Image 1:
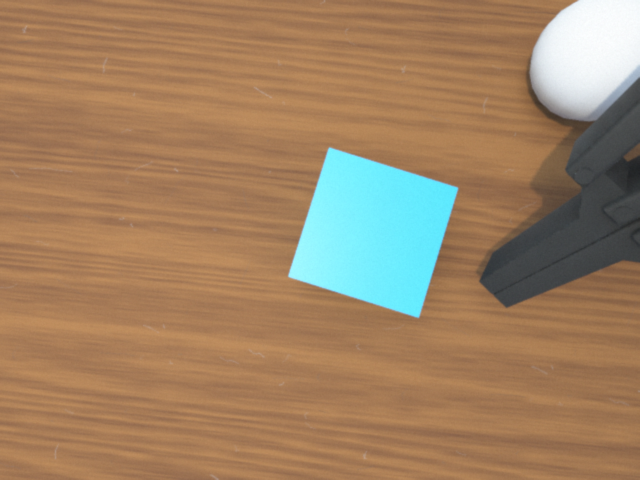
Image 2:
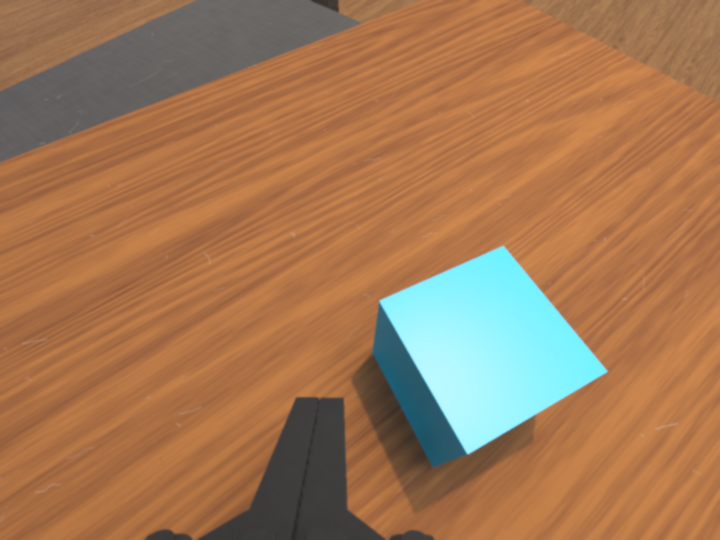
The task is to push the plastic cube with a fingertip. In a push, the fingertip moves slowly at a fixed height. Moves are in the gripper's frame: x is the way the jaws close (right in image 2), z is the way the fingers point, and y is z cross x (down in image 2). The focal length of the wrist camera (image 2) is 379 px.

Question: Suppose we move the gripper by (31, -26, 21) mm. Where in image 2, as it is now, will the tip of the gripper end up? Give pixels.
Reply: (413, 326)

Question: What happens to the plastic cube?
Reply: It slides, and turns clockwise by about 20° (seen from above).
